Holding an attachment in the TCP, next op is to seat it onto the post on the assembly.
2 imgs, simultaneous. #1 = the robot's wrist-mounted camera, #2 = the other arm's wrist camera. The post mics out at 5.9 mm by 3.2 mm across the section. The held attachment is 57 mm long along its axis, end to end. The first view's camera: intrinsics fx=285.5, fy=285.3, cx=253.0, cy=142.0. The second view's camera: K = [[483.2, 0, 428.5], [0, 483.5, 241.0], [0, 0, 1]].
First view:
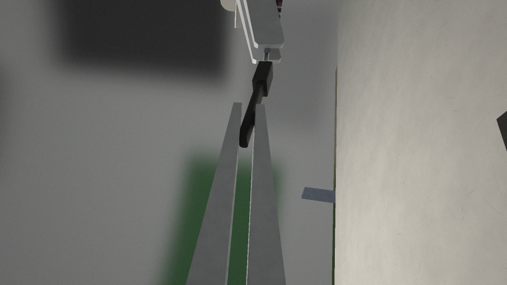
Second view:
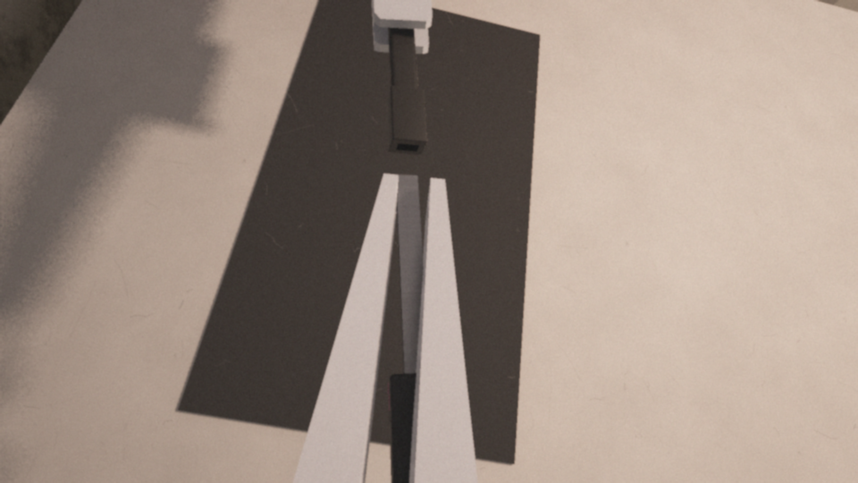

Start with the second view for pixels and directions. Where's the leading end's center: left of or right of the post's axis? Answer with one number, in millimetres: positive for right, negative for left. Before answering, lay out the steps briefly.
Leading end at (407, 147), post at (406, 176)
Gap along the axis ≈ 10.9 mm
Pushed straight on, it lands at (409, 179)
Its miss has a component of 2.8 px right
Scale that way ≈ 3.52 px/mm
Offset = 2.8 / 3.52 = 0.8 mm
Answer: +0.8

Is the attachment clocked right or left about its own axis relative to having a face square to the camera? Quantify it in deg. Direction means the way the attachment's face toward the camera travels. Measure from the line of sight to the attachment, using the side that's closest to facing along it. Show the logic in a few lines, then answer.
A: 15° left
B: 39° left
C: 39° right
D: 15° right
Across its leading end, its midline runs from (390, 145) to (424, 149)
Square to the camera, that would run from (389, 148) to (425, 146)
So it's rolled about 15° right
Answer: D

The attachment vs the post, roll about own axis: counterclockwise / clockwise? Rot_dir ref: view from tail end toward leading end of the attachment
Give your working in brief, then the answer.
Across its leading end, its midline runs from (390, 145) to (424, 149)
Matched to the post, that would run from (389, 147) to (425, 147)
So it's rolled about 9° counterclockwise
Answer: Counterclockwise

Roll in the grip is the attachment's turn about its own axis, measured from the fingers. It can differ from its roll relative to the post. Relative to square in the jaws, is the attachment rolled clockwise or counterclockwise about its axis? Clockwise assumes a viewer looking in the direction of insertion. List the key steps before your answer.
Across its leading end, its midline runs from (390, 145) to (424, 149)
Square in the fingers, that would run from (389, 147) to (425, 147)
So it's rolled about 9° counterclockwise
Answer: Counterclockwise

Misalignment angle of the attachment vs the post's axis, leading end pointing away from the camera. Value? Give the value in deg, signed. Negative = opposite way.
+5
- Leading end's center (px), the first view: (266, 69)
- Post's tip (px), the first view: (266, 56)
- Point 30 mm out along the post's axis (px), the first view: (260, 88)
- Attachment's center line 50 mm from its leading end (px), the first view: (246, 130)
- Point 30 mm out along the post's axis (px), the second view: (402, 94)
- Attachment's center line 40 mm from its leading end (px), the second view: (401, 39)
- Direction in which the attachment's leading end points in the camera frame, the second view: [0.06, 0.94, -0.34]
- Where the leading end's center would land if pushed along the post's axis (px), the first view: (267, 58)

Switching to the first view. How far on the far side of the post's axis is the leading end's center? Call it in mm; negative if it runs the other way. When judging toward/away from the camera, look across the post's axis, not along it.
+0.9

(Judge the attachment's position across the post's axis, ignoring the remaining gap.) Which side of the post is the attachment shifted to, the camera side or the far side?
The far side, 0.9 mm.
